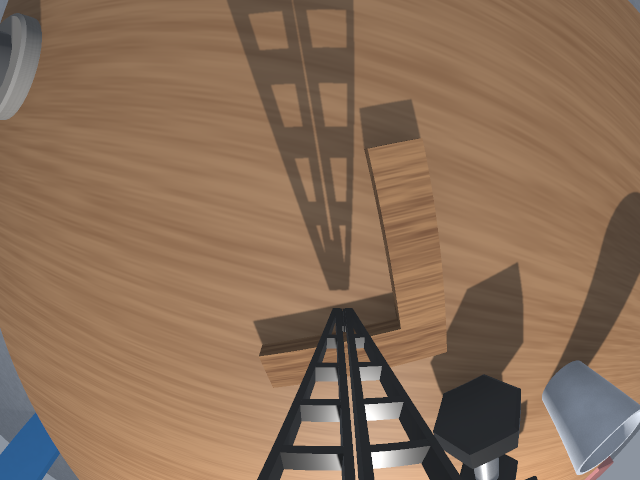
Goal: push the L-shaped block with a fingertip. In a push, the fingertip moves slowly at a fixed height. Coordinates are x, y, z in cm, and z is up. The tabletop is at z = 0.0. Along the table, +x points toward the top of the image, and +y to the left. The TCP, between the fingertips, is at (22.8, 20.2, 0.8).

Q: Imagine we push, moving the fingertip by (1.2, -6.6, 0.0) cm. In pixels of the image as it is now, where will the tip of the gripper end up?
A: (459, 288)

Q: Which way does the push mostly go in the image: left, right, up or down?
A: right

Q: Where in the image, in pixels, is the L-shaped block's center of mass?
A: (379, 303)

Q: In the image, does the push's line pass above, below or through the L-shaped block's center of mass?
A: Through it

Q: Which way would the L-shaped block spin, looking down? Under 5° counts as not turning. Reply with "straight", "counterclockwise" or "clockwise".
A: straight

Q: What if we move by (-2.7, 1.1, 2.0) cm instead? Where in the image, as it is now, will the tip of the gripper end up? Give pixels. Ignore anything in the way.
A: (322, 373)
